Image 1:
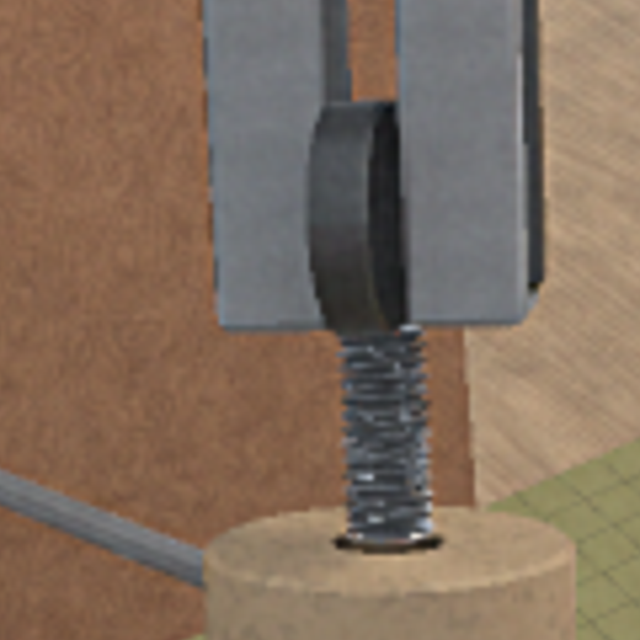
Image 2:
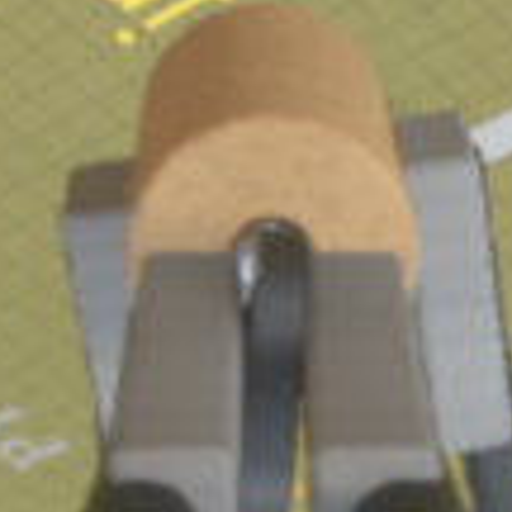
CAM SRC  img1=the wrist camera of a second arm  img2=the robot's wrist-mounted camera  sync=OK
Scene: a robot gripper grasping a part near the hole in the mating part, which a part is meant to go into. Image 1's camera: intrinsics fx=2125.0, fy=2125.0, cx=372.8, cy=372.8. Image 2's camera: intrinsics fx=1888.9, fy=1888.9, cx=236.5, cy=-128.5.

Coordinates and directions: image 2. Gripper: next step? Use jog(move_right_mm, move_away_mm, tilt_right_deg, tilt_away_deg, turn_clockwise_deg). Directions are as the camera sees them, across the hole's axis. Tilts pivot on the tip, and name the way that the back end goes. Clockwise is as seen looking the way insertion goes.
jog(0.0, 0.2, 1, 1, 0)
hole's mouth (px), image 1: (388, 541)
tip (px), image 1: (389, 536)
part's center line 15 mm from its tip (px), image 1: (378, 255)
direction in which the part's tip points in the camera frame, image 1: [0.04, 0.99, 0.11]
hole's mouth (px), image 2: (271, 257)
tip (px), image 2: (271, 255)
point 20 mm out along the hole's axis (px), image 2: (280, 406)
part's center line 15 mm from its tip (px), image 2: (272, 356)
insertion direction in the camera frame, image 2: [-0.01, -0.22, 0.97]
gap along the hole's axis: 0.2 mm
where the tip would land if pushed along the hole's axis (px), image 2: (271, 254)
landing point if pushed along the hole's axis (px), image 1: (389, 540)
